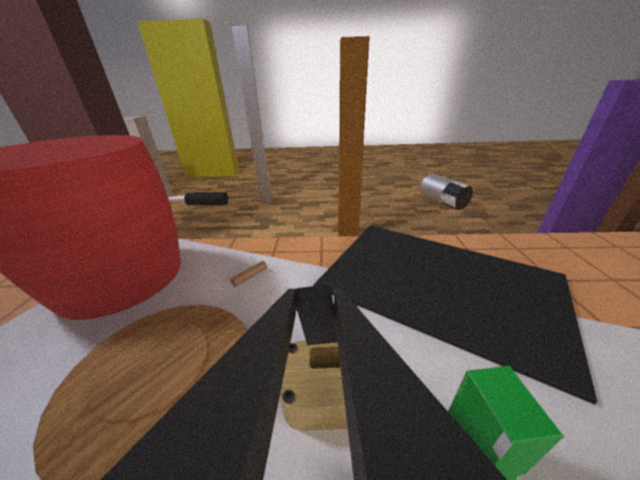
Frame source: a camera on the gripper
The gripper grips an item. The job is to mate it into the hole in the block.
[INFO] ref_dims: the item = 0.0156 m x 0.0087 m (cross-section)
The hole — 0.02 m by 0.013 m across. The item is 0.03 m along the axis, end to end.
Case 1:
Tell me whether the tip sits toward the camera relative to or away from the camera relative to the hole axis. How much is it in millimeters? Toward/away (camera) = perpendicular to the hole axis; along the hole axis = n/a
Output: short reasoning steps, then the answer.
Tip at (323, 337), hole at (327, 357)
Gap along the axis ≈ 23.5 mm
Pushed straight in, it lands at (324, 365)
Its miss has a component of 8.3 px toward the camera
Scale that way ≈ 1.69 px/mm
Offset = 8.3 / 1.69 = 4.9 mm
Answer: toward, 4.9 mm

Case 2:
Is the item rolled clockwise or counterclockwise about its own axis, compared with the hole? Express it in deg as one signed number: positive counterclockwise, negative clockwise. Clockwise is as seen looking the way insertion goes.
-1

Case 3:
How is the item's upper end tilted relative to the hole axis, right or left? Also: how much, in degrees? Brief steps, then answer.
Tip at (323, 337)
30 mm back along its center line: (312, 292)
If it were straight, that would be at (321, 291)
The difference has a component of 8.9 px left
At about 2.32 px/mm, that's 8.9 / 2.32 = 3.8 mm
Its upper end leans asin(3.8 / 30) = 7° that way, so its tip points right
Answer: left, 7 degrees

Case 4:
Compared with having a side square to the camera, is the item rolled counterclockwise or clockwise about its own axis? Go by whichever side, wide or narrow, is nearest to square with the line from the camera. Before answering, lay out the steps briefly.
Across its tip, its midline runs from (308, 338) to (337, 335)
Square to the camera, that would run from (308, 340) to (337, 333)
So it's rolled about 11° clockwise
Answer: clockwise

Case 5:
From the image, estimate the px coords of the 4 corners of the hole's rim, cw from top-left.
(309, 347), (343, 346), (346, 367), (308, 369)

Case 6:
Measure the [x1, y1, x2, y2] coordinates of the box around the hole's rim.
[308, 346, 346, 369]

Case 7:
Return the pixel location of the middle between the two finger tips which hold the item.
(315, 300)

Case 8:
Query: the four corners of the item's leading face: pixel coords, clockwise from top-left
(308, 332), (337, 329), (337, 342), (308, 345)

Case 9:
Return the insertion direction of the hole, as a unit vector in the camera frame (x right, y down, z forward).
[0.03, 0.85, 0.52]

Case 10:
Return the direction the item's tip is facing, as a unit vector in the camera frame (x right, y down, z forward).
[0.16, 0.84, 0.53]

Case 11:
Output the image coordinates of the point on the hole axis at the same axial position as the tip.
(326, 328)
